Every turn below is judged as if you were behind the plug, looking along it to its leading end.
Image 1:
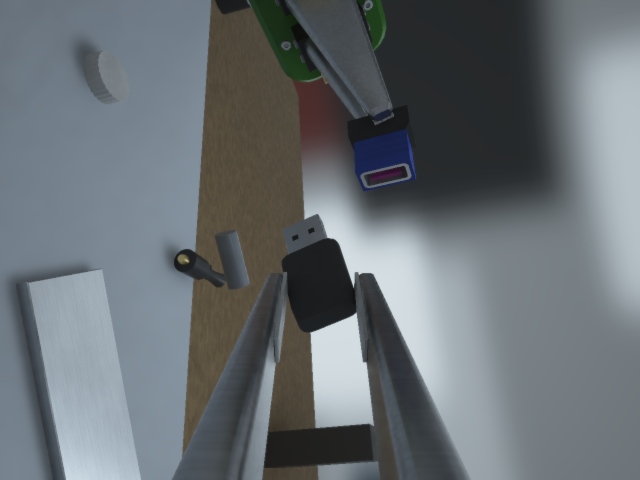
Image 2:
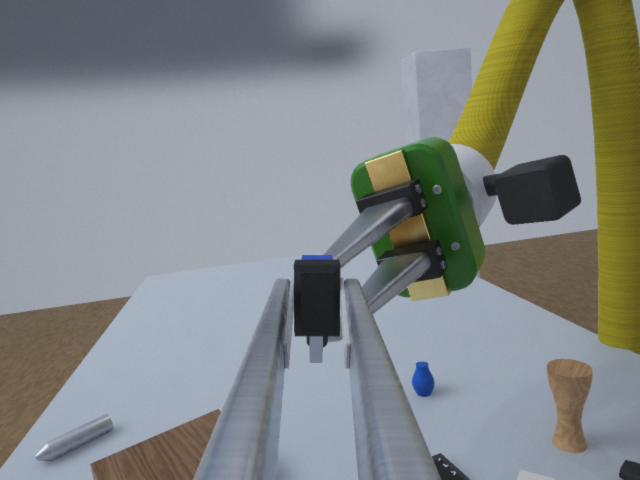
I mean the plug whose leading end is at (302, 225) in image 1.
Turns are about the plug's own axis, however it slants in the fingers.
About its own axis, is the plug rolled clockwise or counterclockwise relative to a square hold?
Counterclockwise
